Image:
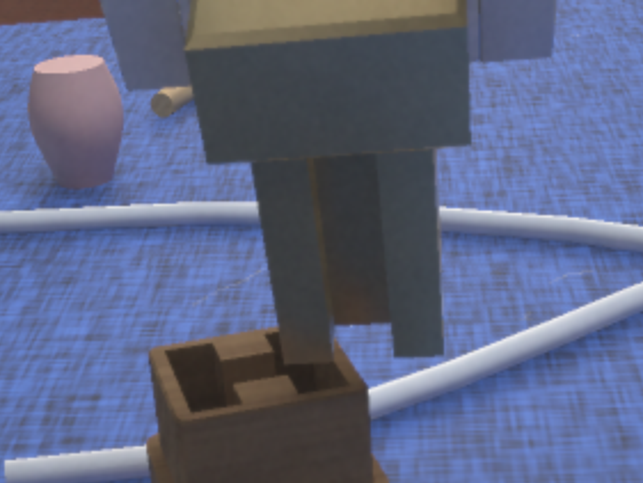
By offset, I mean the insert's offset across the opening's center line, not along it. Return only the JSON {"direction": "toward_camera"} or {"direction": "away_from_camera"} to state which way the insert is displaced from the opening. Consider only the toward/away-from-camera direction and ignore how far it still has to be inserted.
{"direction": "away_from_camera"}
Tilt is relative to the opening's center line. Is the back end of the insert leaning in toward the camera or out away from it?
toward
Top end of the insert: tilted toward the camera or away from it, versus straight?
Toward
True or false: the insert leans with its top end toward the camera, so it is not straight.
True
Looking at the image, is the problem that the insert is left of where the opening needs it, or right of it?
It's right of it.
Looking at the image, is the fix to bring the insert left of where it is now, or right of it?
The fix is to bring it left.
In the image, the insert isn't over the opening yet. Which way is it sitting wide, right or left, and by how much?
Right, 15.3 mm
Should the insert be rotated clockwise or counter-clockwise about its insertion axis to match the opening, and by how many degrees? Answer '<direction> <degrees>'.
counter-clockwise 18
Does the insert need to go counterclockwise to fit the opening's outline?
Yes
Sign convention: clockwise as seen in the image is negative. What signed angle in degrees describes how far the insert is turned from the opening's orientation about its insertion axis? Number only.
-18
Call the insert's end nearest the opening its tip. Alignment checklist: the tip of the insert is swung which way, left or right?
right
